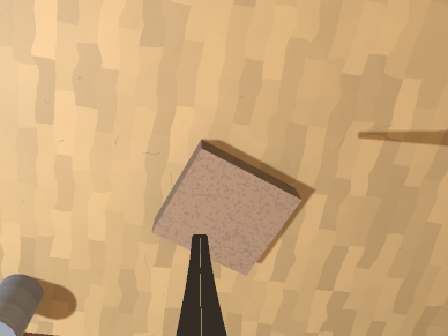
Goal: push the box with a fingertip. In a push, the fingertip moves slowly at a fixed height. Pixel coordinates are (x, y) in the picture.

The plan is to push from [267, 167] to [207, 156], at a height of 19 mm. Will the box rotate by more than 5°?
Yes.
